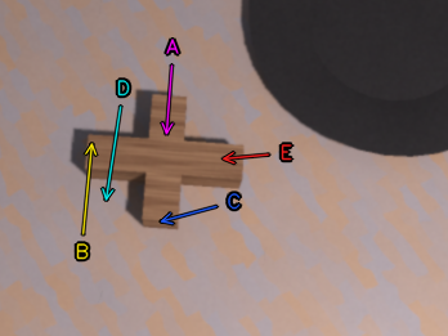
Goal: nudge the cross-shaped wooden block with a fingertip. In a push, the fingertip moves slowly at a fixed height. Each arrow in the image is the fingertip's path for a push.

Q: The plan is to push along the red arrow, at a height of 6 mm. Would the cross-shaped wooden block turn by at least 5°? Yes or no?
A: No

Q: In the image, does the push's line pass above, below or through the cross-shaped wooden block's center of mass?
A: Through it

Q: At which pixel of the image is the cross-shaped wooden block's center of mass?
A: (165, 162)

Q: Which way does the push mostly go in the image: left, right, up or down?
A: left
